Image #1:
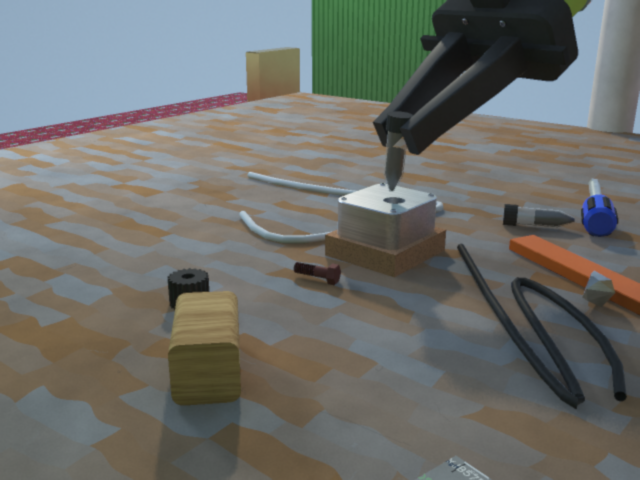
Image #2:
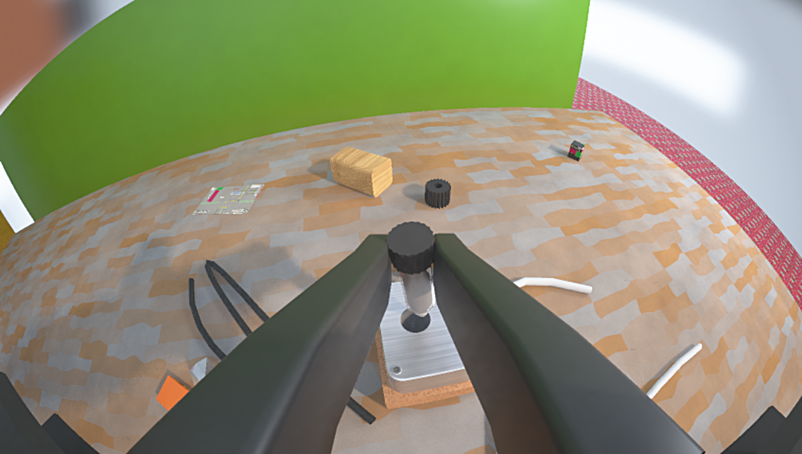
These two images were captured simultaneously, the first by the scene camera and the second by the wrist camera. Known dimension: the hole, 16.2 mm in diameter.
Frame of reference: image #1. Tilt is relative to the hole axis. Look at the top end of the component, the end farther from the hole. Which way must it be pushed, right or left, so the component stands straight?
Left
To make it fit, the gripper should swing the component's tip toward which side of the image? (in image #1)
Right
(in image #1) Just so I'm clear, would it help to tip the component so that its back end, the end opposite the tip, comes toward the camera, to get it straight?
No
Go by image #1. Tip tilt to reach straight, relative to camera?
4° toward the camera.
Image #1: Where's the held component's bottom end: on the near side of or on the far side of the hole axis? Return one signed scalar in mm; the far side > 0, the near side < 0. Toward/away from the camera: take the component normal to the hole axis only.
+2.6
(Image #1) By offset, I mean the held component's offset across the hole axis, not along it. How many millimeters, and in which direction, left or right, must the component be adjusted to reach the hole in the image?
2.3 mm, right
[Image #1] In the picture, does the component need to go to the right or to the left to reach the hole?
It needs to go to the right.
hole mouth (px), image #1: (394, 200)
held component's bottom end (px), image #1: (391, 191)
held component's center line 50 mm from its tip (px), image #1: (399, 123)
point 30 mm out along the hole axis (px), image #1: (395, 159)
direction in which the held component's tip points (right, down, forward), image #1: [-0.07, 0.90, 0.42]
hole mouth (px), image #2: (415, 319)
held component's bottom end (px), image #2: (422, 314)
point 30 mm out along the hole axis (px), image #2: (415, 287)
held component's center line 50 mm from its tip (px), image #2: (411, 249)
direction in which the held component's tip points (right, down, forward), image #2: [0.12, 0.72, 0.69]
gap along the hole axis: 6.0 mm
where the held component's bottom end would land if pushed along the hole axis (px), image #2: (421, 319)
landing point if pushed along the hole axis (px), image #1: (391, 199)
